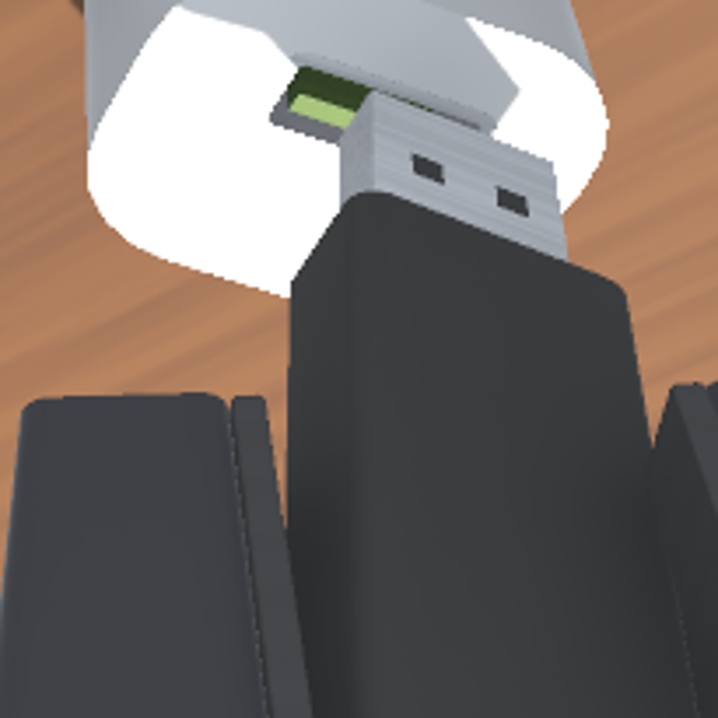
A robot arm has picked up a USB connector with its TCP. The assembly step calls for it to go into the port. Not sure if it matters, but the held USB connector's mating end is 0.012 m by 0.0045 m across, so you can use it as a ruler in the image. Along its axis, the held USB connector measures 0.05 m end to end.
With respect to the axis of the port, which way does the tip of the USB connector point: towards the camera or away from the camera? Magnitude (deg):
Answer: Away, 4°

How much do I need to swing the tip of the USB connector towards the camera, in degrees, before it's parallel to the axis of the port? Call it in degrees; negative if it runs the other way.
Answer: 4

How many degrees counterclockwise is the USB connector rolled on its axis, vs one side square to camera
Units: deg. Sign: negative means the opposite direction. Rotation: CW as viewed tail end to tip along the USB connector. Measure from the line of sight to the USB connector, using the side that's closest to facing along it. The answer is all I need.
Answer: -32

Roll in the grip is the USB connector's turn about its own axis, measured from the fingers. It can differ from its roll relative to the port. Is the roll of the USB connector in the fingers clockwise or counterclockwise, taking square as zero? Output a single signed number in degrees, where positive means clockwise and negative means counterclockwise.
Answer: 23

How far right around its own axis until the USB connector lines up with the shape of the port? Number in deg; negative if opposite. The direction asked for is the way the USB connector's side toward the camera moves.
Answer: 1

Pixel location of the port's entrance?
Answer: (373, 123)

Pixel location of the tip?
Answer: (445, 150)

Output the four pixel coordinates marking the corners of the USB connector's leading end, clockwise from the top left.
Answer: (371, 86), (556, 159), (516, 212), (335, 141)

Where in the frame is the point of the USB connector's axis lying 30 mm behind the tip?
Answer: (474, 542)

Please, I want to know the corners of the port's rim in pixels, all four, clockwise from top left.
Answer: (301, 63), (483, 125), (442, 181), (263, 121)

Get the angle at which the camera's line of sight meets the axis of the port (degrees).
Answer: 41°

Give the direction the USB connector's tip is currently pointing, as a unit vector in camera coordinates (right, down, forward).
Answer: [0.12, -0.64, 0.76]

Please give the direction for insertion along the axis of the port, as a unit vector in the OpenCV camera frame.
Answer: [0.02, -0.68, 0.74]

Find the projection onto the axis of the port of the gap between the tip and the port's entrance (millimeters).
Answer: 3.0 mm

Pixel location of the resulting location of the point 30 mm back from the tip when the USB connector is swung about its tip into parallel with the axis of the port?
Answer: (537, 561)

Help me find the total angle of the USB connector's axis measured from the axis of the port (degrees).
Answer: 6°
